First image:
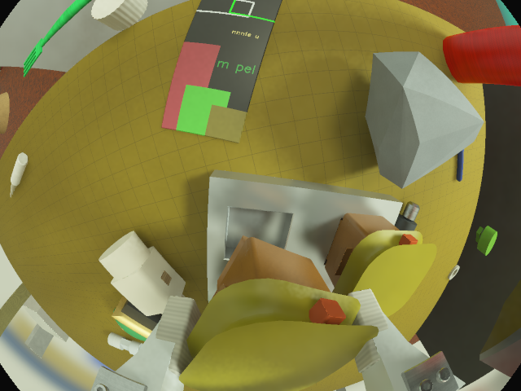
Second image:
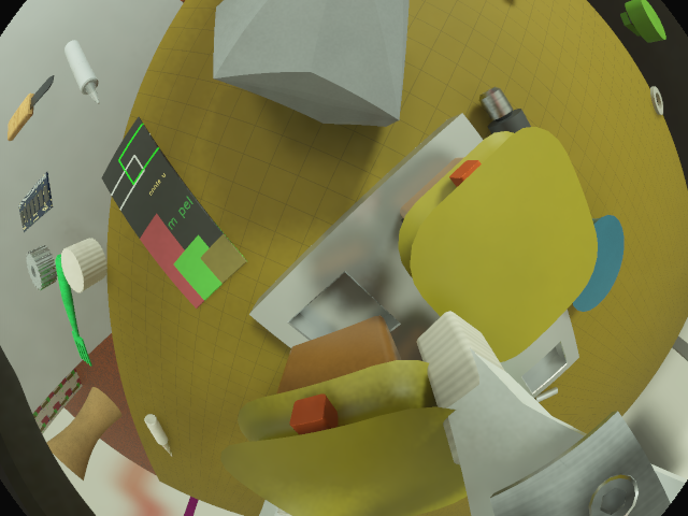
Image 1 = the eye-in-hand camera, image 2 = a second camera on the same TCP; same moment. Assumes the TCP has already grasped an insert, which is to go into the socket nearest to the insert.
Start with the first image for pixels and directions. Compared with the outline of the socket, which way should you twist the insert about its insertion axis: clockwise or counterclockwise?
Twist it counterclockwise.
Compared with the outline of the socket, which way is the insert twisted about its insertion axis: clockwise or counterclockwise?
It's twisted clockwise.
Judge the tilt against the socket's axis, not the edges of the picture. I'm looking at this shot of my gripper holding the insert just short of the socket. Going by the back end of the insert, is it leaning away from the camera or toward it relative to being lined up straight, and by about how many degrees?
Toward the camera, 3°
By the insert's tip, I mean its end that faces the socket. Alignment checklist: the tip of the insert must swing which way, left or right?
right
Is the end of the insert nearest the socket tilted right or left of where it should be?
left
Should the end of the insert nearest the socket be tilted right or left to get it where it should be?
right
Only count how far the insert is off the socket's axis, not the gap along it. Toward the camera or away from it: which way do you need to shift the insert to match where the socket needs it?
Toward
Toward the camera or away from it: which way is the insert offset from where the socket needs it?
Away
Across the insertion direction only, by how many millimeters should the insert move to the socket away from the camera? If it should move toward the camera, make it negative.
-7.4 mm
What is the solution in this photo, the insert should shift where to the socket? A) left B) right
B
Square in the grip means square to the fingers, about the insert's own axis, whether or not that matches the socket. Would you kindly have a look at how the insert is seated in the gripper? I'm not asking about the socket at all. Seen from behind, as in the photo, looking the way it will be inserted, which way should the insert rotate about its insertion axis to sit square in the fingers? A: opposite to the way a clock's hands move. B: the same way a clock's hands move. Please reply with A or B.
A
